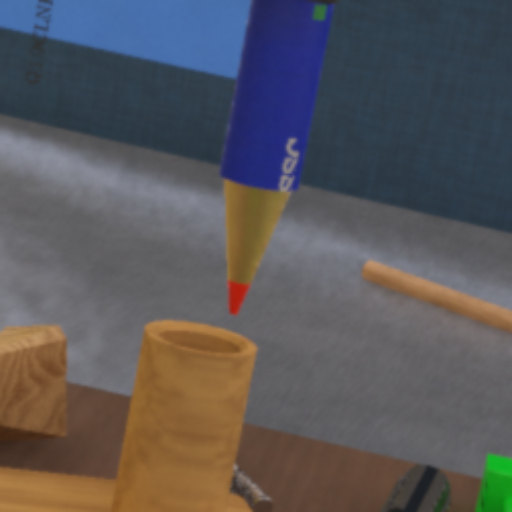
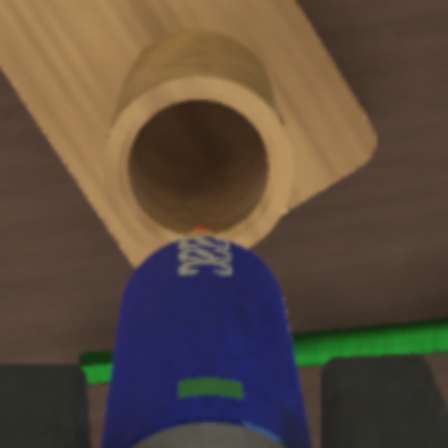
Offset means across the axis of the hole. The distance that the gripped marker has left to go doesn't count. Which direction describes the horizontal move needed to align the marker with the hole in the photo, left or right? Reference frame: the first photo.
Left

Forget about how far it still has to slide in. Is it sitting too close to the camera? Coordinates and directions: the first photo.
Yes

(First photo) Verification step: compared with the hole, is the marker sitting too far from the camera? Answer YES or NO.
NO

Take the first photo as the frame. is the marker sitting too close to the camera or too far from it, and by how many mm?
too close to the camera, 2 mm
